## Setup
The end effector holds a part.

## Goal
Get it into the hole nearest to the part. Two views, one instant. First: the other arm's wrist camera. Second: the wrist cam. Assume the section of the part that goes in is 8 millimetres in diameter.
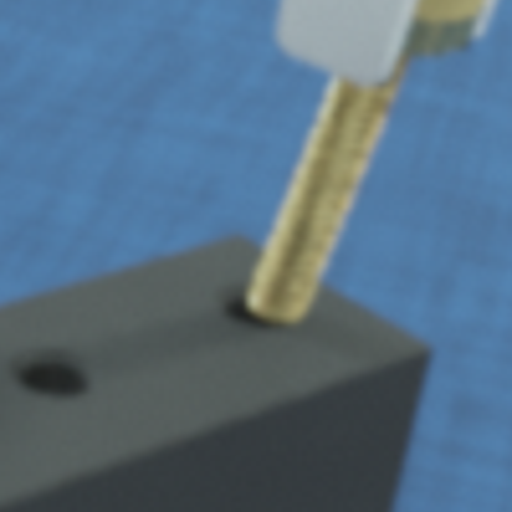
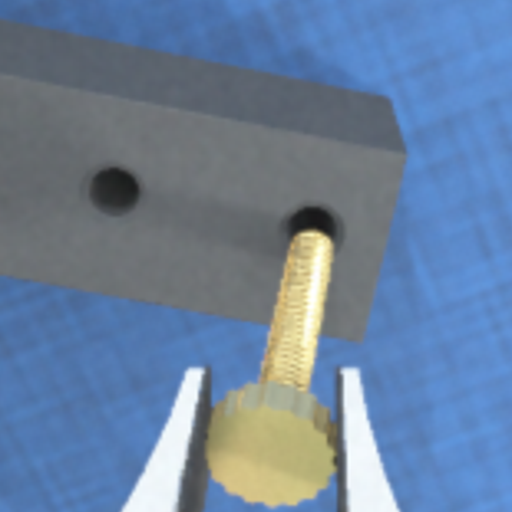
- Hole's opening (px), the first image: (258, 304)
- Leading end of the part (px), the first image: (275, 305)
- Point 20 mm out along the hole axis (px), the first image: (283, 175)
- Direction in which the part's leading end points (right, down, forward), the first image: [-0.18, 0.69, 0.71]
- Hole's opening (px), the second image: (311, 232)
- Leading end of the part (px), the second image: (312, 248)
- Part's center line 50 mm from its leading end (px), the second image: (273, 436)
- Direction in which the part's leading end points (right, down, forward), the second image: [0.11, -0.48, 0.87]
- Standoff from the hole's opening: 1 mm
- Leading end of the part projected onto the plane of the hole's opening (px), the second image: (312, 246)
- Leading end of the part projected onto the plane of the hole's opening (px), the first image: (274, 311)
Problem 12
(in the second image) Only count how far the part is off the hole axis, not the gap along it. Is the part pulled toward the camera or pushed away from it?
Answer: pushed
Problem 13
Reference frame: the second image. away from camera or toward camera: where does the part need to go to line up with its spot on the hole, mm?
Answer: toward camera, 3 mm
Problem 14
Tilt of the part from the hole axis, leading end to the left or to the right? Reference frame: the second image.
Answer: Right
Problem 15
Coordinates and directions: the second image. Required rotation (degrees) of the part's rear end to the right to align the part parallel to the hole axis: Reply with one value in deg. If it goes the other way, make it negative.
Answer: 6
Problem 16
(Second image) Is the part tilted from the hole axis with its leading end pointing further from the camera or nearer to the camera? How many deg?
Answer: Nearer, 13°
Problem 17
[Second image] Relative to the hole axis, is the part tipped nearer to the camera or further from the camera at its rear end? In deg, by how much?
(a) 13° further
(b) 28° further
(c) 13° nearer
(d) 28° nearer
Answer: a
